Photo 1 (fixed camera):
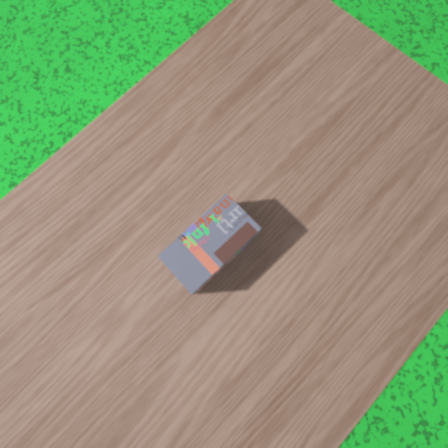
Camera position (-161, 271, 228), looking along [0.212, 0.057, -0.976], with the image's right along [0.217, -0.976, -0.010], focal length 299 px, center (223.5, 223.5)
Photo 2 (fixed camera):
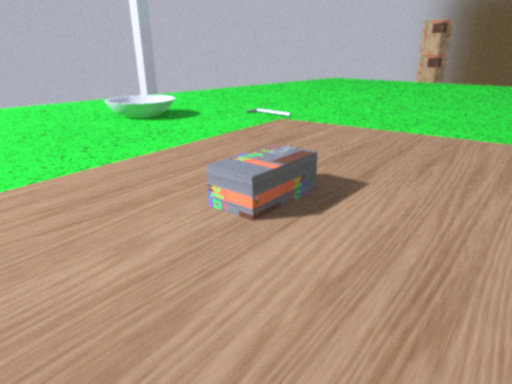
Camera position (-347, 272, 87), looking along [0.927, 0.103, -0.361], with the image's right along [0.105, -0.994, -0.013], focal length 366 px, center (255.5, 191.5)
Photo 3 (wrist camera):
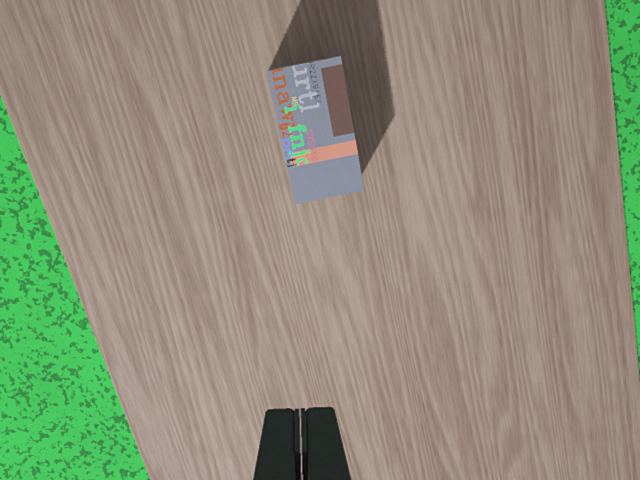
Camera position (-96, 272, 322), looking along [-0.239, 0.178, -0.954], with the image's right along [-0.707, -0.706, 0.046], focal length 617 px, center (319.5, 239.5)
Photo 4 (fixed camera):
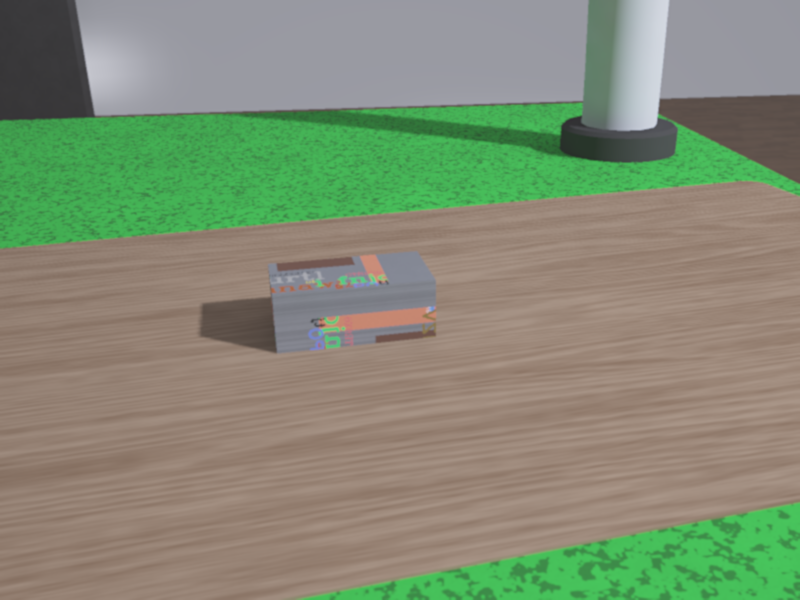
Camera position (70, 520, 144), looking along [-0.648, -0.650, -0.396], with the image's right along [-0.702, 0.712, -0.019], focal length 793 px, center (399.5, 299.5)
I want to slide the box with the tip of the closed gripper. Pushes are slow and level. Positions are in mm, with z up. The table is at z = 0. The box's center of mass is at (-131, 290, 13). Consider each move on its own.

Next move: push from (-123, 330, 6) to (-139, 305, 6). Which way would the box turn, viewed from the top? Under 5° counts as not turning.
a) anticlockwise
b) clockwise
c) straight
a

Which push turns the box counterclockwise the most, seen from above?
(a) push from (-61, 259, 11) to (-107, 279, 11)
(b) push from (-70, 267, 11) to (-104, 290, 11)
(b)

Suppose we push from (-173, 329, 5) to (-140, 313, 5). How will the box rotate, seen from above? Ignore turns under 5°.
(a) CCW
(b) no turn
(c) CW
c

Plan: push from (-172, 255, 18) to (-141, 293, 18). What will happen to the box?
It slides, and turns clockwise by about 25° (seen from above).

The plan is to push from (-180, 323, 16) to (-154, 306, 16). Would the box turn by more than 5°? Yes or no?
No
